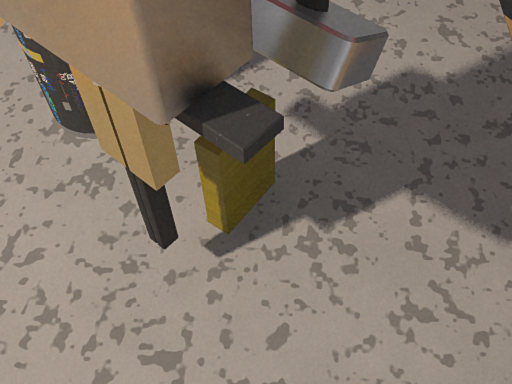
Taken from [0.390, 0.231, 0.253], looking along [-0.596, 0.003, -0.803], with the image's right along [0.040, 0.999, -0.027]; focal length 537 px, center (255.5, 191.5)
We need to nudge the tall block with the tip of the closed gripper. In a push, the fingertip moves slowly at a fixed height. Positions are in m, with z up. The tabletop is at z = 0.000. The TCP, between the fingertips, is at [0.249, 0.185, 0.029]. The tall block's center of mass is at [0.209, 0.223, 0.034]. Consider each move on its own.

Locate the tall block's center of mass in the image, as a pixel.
[239, 164]

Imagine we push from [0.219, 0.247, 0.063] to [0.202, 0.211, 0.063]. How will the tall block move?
It starts to tip over.

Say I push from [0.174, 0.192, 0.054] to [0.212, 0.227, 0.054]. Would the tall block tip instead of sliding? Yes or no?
Yes
